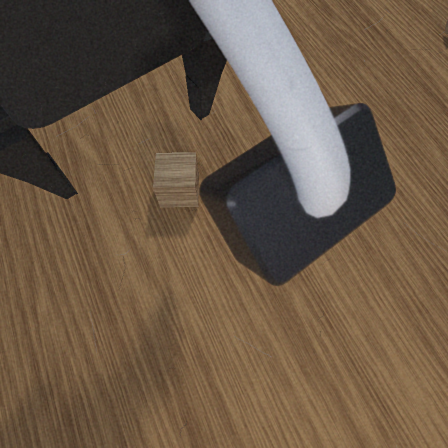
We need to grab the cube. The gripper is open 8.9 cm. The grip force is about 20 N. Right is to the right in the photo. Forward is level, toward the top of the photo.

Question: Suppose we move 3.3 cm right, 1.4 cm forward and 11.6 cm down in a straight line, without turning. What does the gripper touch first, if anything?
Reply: The table
